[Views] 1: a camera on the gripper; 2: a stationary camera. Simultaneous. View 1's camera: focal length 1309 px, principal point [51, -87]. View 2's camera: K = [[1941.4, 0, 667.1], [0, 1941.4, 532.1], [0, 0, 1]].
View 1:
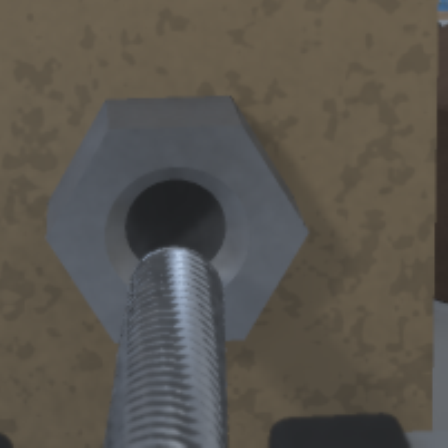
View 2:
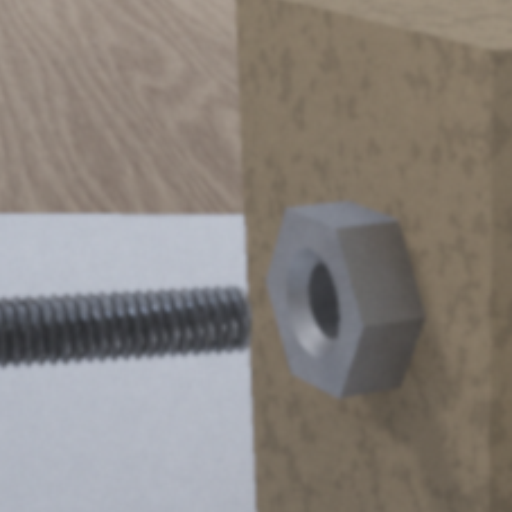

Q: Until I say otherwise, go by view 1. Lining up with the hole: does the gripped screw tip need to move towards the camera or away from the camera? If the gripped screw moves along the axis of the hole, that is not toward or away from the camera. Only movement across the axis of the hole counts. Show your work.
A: View 1: tip at [175, 290], hole at [177, 236]
View 2: tip at [241, 318], hole at [312, 303]
Let g be the gap along the axis, d the offset away from view 1's camera, and s the offset to the right in view 1
s ≈ -0.9 mm
In view 1 it looks 4.3 mm out along the axis: 0.41 g + 0.91 d + 0.01 s = 4.3
In view 2 it looks 8.3 mm out along the axis: 0.89 g + 0.07 d - 0.45 s = 8.3
Solving: g = 8.8 mm, d = 0.8 mm
Answer: towards
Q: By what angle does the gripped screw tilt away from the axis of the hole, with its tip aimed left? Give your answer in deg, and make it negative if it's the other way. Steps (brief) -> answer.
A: Tip at [175, 290]
20 mm back along its center line: [168, 408]
If it were straight, that would be at [198, 424]
The difference has a component of 26.5 px left
At about 14.78 px/mm, that's 26.5 / 14.78 = 1.8 mm
Its back end leans asin(1.8 / 20) = 5° that way, so its tip points right
Answer: -5
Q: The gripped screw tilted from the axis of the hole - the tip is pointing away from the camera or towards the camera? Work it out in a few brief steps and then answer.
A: If it were straight, the gripped screw would be seen about 26° from end-on
It's seen about 23° from end-on
Its back end leans 26 - 23 = 3° towards the camera, so its tip points away from the camera
Answer: away
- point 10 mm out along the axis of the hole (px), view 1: [186, 286]
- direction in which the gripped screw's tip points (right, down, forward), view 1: [0.12, -0.12, 0.99]
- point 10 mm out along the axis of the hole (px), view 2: [234, 314]
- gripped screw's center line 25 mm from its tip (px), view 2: [20, 331]
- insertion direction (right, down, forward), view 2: [0.78, -0.20, 0.59]
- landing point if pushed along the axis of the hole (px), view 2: [309, 308]
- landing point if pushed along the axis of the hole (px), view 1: [168, 245]
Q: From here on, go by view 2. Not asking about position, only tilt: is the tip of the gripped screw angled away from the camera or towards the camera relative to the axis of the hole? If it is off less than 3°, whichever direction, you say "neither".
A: towards
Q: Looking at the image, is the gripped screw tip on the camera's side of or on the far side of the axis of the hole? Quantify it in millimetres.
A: far side, 1.0 mm
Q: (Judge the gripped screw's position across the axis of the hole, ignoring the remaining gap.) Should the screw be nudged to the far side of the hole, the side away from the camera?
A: No
